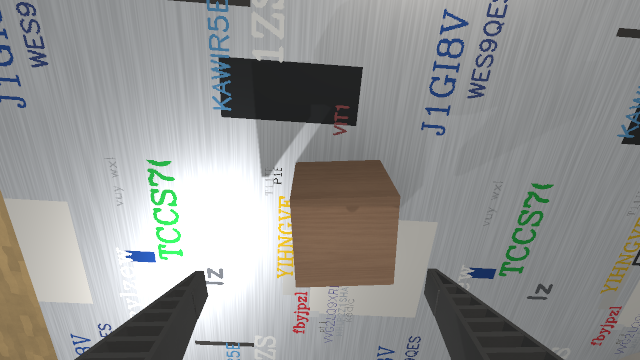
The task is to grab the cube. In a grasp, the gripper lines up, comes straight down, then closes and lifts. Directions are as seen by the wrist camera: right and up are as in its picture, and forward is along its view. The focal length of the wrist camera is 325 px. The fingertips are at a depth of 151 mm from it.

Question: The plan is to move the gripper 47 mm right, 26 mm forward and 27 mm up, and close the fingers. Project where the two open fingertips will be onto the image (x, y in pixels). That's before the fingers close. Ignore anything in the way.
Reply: (309, 218) and (495, 217)

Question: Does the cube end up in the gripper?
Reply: No

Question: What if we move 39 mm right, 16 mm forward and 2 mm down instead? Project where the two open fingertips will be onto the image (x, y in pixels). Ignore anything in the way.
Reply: (293, 276) and (490, 274)

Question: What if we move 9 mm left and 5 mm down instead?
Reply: (186, 294) and (405, 292)

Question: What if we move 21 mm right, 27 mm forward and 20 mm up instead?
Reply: (261, 230) and (447, 229)

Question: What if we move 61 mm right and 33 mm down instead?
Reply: (338, 354) and (556, 351)
